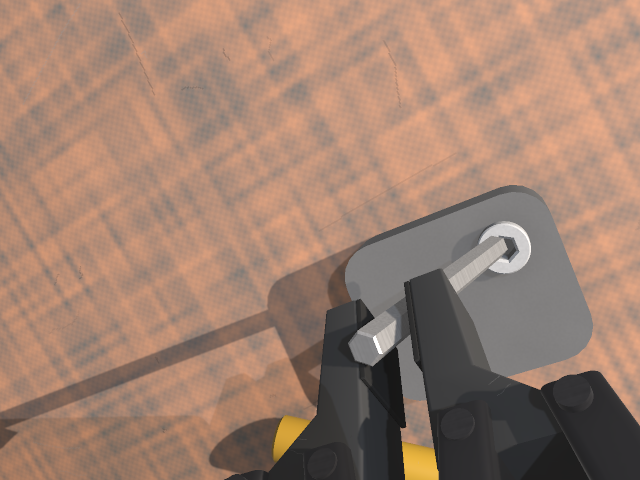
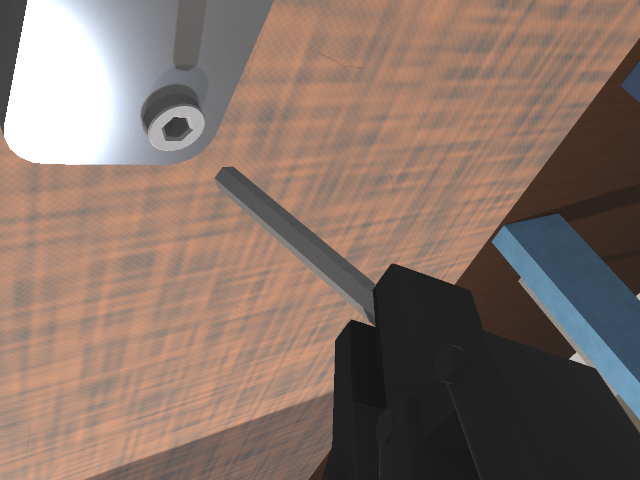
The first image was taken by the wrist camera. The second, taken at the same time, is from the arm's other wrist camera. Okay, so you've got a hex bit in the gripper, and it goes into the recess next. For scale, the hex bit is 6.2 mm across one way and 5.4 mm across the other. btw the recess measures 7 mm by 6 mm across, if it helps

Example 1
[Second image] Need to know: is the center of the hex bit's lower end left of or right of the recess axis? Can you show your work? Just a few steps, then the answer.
Tip at (224, 176), recess at (177, 129)
Gap along the axis ≈ 17.3 mm
Pushed straight in, it lands at (196, 129)
Its miss has a component of 15.9 px right
Scale that way ≈ 4.09 px/mm
Offset = 15.9 / 4.09 = 3.9 mm
So: right

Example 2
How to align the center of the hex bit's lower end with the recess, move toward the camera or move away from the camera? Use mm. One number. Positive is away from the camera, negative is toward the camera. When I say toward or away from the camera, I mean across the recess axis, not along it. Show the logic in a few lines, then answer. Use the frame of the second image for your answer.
The second image: tip at (224, 176), recess at (177, 129)
The first image: tip at (496, 246), recess at (503, 249)
Let g be the gap along the axis, d the offset away from the second image's camera, and s the offset to the right in the second image
s ≈ 3.9 mm
In the second image it looks 14.5 mm out along the axis: 0.72 g + 0.69 d - 0.01 s = 14.5
In the first image it looks -0.8 mm out along the axis: 0.22 g - 0.85 d - 0.48 s = -0.8
Solving: g = 17.1 mm, d = 3.2 mm
So: -3.2

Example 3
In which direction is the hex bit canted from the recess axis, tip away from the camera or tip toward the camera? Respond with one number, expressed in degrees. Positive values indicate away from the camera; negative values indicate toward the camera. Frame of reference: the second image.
8

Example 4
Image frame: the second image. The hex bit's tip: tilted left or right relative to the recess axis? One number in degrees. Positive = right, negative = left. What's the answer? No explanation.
-13
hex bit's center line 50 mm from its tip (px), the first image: (424, 302)
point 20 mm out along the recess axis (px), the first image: (504, 266)
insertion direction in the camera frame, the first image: [0.26, -0.20, 0.95]
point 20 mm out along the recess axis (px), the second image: (210, 185)
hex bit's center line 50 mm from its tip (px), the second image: (368, 298)
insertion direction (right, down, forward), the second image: [-0.48, -0.73, 0.49]
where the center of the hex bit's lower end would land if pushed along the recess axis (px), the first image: (496, 233)

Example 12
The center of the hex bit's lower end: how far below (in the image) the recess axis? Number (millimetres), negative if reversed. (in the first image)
-4.4

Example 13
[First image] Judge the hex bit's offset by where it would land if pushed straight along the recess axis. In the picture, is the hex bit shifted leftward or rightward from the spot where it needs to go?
It's shifted leftward.
